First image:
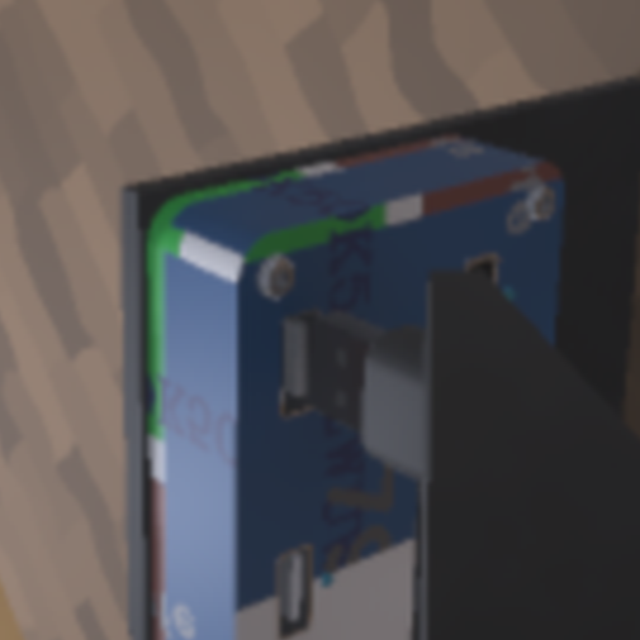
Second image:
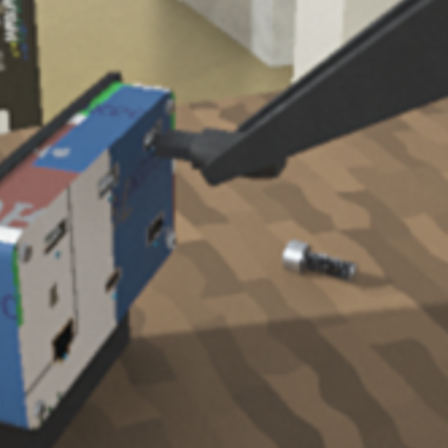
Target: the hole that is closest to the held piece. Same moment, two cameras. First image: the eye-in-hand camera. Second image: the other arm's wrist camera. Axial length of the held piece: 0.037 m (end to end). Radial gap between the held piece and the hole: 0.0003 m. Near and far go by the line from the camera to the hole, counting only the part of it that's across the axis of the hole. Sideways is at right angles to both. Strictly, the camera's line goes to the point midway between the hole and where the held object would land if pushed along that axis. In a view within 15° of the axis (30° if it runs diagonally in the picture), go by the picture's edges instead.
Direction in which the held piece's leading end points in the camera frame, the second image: [-0.93, -0.22, 0.30]
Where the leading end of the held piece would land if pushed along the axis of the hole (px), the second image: [154, 141]
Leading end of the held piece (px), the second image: [160, 142]
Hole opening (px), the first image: [300, 363]
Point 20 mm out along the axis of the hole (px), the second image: [217, 145]

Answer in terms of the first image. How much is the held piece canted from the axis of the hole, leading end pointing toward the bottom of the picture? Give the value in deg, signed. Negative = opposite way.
0.0
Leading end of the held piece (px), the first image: [324, 359]

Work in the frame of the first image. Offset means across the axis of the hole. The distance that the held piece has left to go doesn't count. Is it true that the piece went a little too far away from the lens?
Yes

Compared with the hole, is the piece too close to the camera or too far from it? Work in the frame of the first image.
Too far
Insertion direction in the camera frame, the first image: [-0.61, -0.15, 0.78]
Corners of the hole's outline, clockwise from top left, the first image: [284, 320], [317, 311], [314, 405], [283, 415]
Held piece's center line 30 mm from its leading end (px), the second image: [257, 157]
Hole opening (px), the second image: [153, 135]
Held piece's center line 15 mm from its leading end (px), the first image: [408, 398]
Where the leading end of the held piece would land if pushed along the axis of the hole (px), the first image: [313, 353]
